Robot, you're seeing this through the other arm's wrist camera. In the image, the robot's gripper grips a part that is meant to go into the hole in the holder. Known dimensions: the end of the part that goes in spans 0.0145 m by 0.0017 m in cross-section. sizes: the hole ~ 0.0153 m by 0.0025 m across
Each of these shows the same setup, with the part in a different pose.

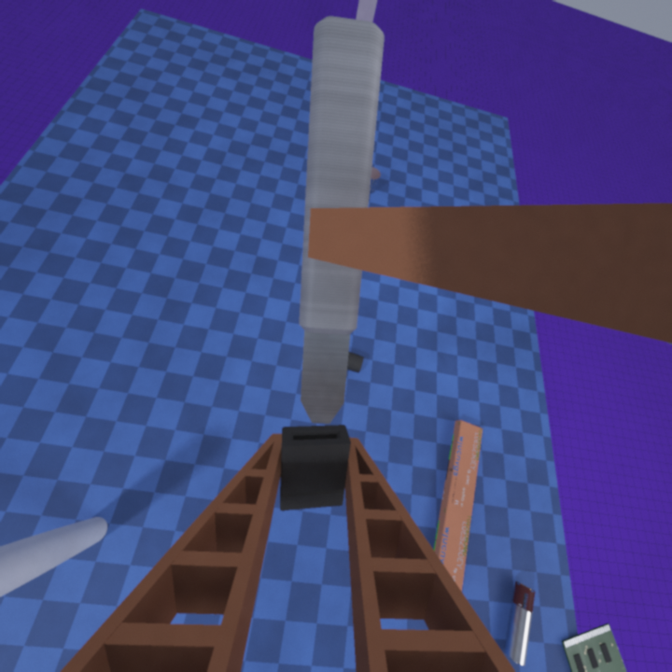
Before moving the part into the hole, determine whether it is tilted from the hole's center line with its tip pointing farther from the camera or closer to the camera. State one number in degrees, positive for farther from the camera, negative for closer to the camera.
-7
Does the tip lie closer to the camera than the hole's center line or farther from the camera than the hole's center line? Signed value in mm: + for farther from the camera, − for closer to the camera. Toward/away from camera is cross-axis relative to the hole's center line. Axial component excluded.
1.0
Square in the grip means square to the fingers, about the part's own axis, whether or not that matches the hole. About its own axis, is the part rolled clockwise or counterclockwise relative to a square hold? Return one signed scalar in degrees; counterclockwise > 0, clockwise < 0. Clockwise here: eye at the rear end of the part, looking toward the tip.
25
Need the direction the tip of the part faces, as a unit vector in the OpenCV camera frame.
[-0.08, 0.97, 0.22]

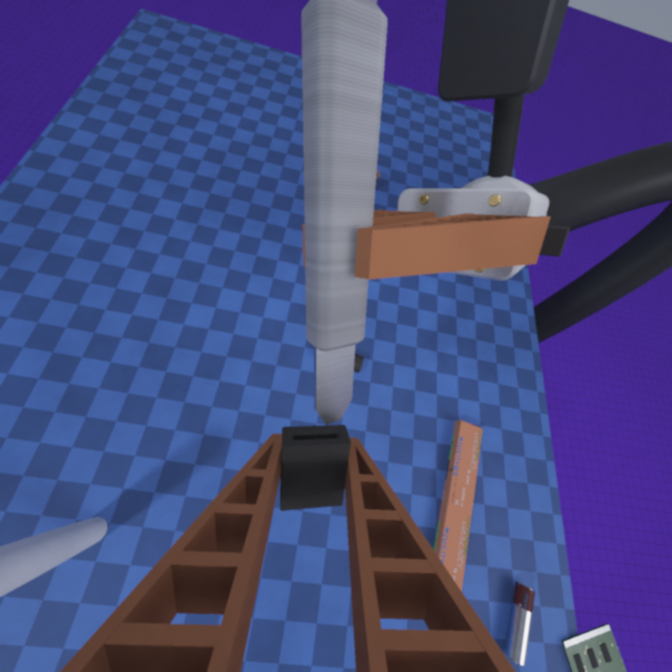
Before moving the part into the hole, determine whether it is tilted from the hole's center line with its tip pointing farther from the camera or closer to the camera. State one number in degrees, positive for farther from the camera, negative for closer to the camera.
4
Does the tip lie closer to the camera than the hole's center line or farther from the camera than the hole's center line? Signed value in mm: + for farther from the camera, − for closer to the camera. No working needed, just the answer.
7.8
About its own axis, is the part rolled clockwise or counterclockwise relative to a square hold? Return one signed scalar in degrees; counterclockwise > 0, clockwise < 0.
-21
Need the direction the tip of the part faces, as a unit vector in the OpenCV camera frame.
[-0.03, 0.91, 0.41]

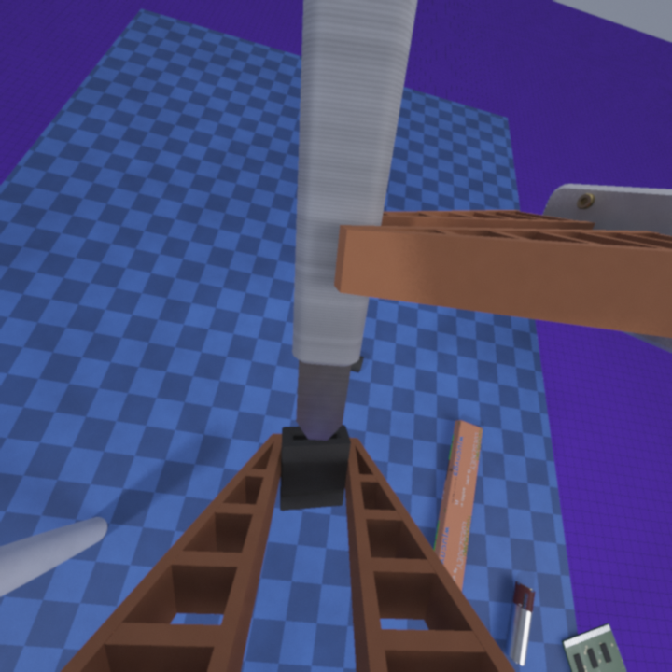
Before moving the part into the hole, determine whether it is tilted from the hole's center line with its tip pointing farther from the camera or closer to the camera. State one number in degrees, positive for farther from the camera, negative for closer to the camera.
9
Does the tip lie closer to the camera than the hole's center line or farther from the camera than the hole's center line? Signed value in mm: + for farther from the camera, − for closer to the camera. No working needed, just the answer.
-4.4
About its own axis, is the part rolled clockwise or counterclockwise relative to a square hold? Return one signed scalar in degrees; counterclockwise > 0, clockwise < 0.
-16
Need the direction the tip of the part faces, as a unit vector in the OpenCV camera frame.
[-0.10, 0.87, 0.48]

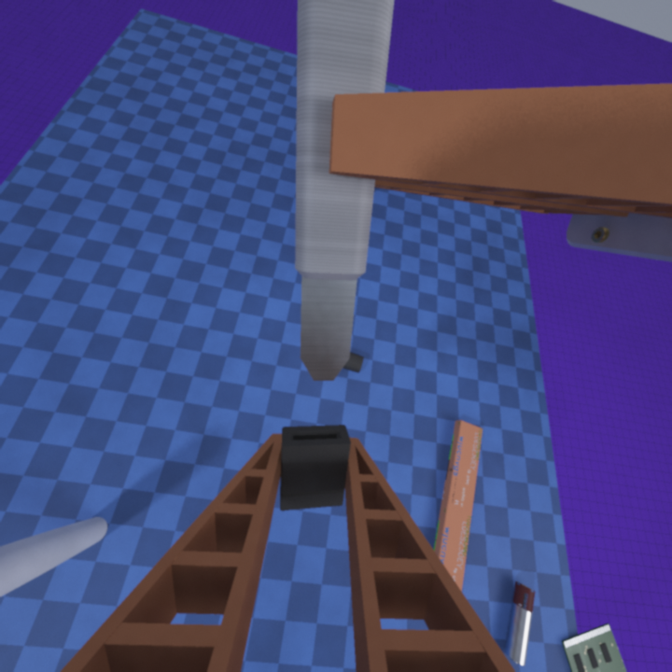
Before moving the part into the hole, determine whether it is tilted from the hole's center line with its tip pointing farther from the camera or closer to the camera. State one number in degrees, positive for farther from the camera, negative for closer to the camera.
4
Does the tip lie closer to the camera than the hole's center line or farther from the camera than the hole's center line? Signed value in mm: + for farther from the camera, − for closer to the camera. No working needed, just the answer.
-3.0
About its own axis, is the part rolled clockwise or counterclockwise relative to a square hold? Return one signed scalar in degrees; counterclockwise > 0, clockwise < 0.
0
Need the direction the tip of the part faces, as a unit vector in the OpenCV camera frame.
[-0.07, 0.91, 0.40]

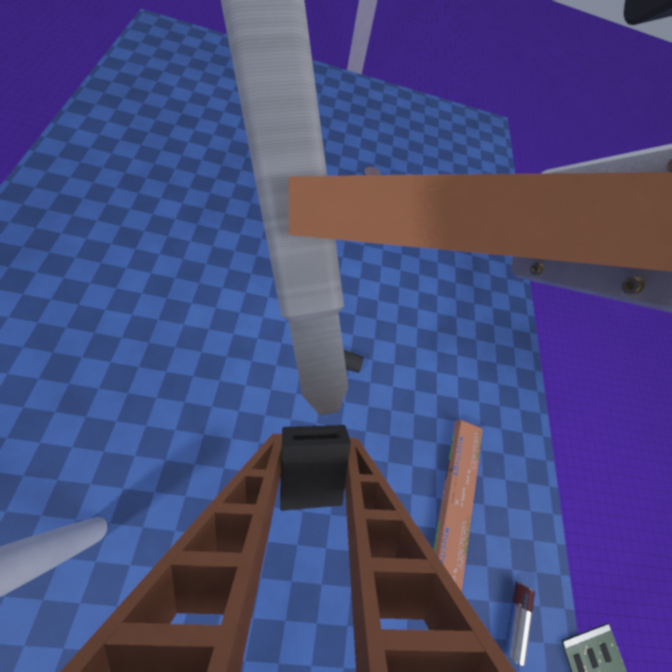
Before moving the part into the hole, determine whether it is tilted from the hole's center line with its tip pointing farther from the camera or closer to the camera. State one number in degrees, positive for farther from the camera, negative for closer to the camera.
-4
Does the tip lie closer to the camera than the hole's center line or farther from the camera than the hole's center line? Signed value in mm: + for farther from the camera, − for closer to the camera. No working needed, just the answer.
-3.2
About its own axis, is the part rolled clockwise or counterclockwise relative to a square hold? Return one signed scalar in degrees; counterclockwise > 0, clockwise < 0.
1
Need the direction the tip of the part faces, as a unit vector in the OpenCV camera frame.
[0.13, 0.95, 0.27]

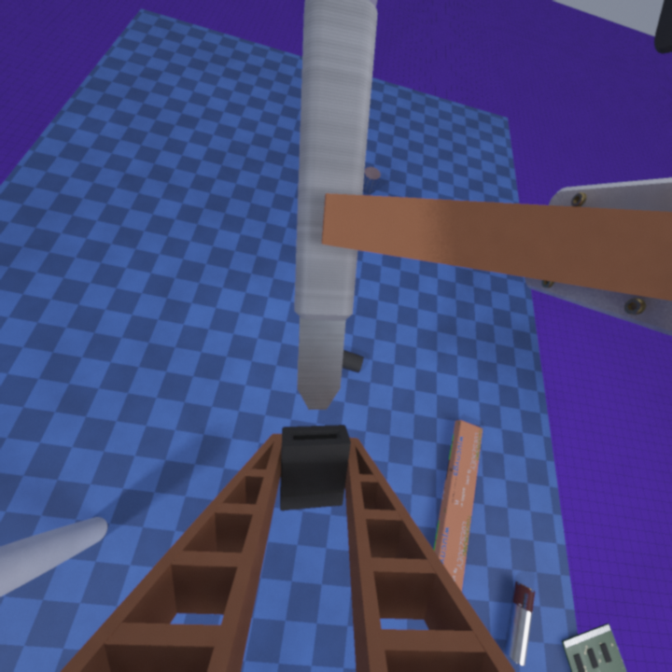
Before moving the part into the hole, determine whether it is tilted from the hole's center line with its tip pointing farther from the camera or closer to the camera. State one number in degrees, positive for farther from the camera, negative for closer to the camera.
-6
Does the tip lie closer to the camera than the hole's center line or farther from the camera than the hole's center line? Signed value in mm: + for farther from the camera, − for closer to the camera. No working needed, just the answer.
3.0
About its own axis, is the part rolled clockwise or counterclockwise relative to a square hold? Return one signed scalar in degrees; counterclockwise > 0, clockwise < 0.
3
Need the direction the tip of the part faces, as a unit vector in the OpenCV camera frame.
[-0.07, 0.97, 0.25]

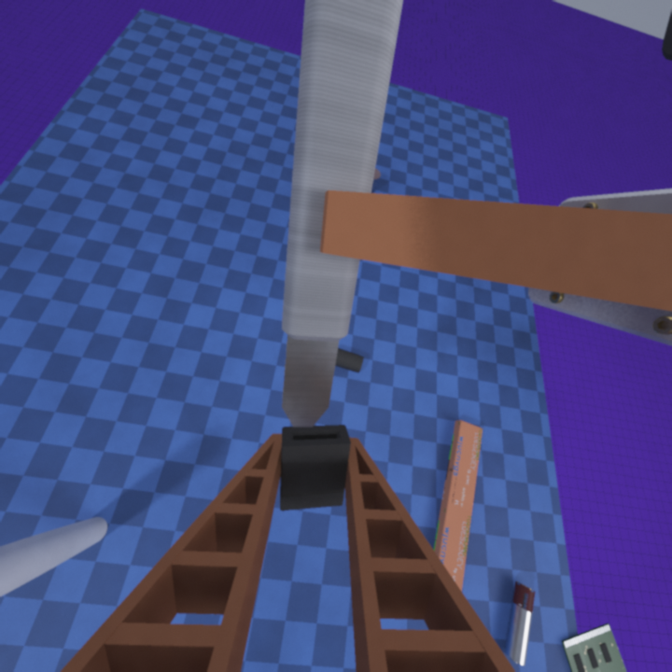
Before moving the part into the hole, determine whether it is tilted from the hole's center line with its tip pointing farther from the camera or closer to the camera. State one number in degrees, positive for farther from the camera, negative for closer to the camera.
2
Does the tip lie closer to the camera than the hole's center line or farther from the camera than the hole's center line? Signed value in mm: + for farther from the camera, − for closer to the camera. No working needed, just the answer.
-4.3
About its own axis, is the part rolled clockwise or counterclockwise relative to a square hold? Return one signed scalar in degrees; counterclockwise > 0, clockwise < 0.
0
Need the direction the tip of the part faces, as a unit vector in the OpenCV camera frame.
[-0.14, 0.92, 0.38]

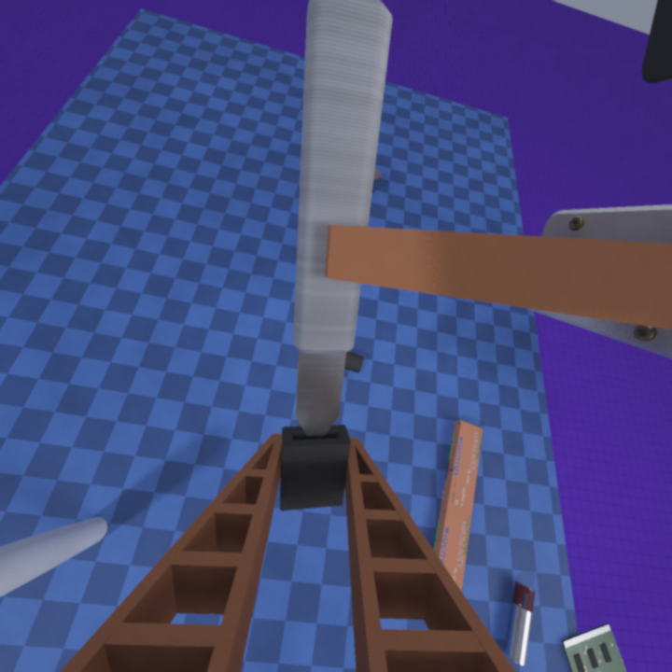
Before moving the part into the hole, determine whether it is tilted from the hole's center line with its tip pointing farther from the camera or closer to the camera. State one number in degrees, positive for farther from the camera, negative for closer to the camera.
0
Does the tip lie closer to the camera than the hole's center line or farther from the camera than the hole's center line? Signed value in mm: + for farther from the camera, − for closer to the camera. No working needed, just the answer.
0.0
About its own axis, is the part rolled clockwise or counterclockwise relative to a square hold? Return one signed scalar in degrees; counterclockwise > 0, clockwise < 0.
0
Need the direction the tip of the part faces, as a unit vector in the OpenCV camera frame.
[-0.09, 0.94, 0.34]
